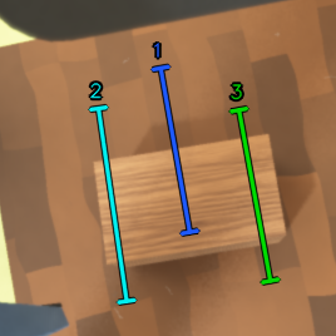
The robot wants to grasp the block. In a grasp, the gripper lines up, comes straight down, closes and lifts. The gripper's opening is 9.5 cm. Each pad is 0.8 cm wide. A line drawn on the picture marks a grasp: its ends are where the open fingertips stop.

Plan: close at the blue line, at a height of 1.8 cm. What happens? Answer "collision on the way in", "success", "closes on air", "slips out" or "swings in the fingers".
collision on the way in
